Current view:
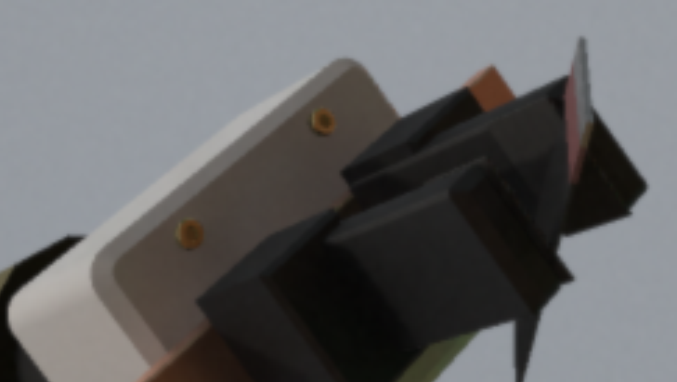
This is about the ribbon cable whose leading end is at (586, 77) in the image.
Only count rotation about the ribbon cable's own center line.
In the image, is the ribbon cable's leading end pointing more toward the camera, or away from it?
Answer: toward
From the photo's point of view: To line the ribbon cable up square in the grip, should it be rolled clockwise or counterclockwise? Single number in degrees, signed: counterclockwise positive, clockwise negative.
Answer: -33
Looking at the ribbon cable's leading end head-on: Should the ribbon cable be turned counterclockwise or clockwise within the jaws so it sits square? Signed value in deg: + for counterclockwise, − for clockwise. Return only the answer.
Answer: -33
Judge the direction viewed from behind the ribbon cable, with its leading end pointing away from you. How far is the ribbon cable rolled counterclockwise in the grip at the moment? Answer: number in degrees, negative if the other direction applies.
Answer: -33
